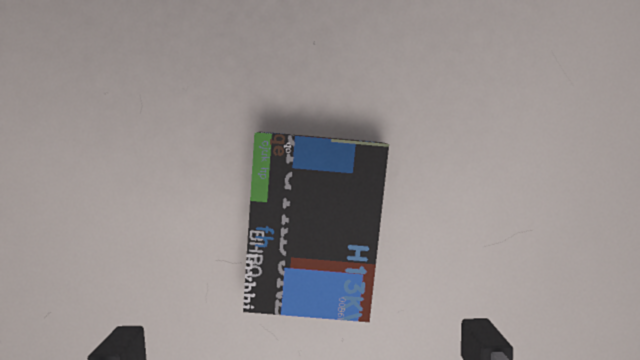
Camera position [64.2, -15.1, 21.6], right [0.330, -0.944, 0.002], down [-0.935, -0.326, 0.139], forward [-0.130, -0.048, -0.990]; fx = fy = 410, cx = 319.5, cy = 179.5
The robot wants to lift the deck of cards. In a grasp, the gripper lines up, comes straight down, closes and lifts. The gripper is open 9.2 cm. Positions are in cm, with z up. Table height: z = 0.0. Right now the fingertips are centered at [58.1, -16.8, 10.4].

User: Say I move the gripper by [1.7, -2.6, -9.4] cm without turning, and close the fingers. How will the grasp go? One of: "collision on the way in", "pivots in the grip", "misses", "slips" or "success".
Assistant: collision on the way in
